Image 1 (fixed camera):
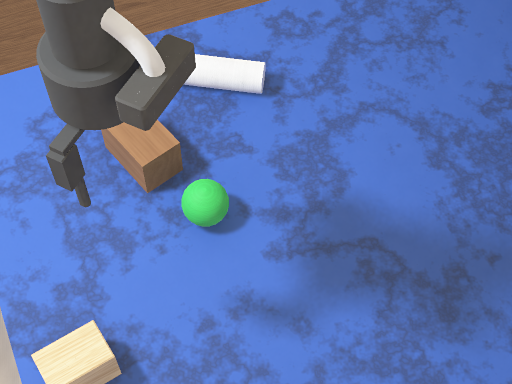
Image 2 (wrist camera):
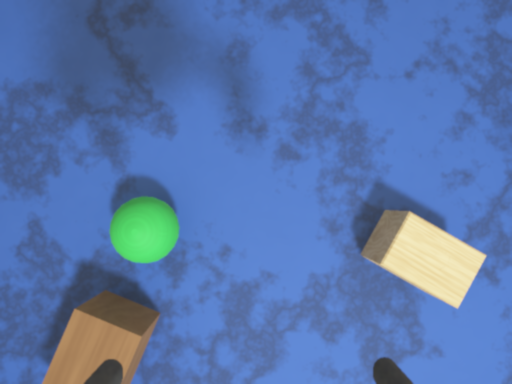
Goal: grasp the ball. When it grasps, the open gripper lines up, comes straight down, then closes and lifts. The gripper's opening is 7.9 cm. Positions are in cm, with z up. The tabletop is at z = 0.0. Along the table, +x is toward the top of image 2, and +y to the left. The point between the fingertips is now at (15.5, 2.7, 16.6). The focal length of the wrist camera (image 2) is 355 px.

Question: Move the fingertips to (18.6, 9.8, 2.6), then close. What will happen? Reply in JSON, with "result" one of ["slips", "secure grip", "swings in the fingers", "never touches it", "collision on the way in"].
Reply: {"result": "secure grip"}
